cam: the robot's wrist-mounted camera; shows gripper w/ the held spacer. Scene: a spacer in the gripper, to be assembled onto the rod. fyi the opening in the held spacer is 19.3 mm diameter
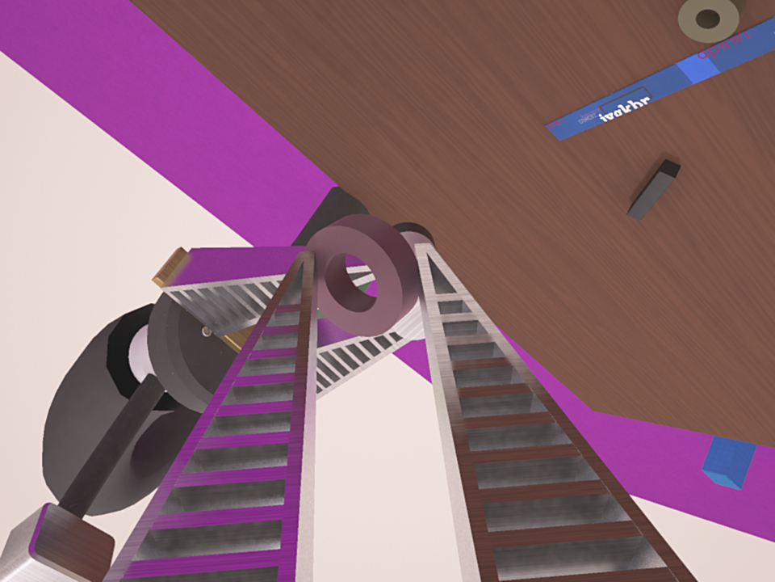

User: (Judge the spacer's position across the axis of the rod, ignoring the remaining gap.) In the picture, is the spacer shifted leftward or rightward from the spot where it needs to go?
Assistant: It's shifted leftward.
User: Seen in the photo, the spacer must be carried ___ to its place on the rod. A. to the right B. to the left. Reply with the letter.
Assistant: A
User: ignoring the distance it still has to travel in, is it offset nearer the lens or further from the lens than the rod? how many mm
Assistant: nearer the lens, 24 mm
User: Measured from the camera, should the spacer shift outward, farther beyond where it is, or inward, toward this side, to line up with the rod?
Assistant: Outward
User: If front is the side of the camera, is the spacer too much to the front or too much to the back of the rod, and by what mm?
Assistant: Too much to the front, 24 mm.
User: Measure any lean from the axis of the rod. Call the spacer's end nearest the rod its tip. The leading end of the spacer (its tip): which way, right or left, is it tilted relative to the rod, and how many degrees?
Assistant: Right, 33°
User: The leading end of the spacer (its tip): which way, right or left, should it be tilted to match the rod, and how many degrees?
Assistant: Left, 33°
